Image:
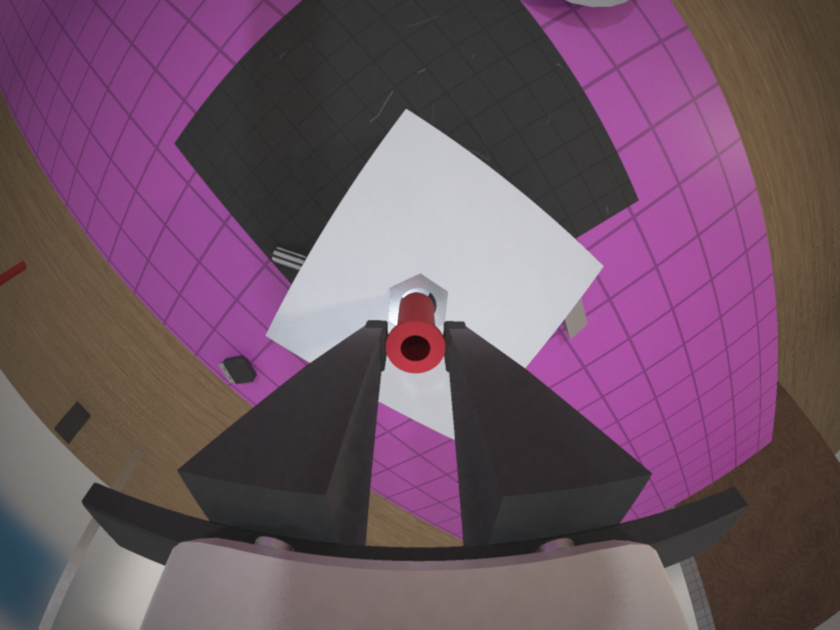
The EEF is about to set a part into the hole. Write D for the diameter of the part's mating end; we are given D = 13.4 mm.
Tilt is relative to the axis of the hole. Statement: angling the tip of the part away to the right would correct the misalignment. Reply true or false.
false

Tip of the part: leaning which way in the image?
Right

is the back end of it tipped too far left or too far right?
left

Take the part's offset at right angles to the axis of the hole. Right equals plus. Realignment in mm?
1 mm

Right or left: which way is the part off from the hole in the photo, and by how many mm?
Left, 1 mm

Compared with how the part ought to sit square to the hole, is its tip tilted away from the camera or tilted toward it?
Toward it

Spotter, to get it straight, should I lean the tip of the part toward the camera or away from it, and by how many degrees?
Away from the camera, 3.6°

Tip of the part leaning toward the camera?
Yes
